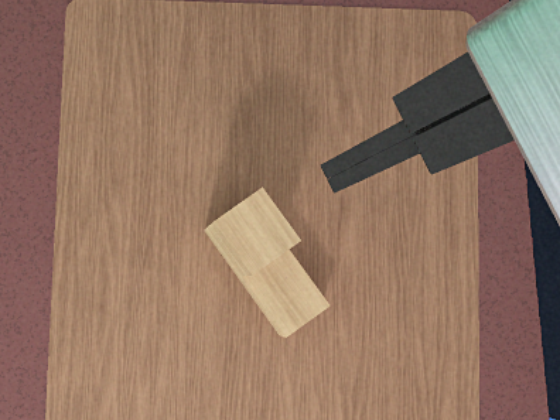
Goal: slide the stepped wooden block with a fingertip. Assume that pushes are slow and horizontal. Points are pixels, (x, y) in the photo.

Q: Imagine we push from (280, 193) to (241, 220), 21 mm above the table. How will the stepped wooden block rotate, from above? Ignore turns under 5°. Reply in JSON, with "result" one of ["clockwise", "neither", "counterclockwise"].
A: {"result": "counterclockwise"}
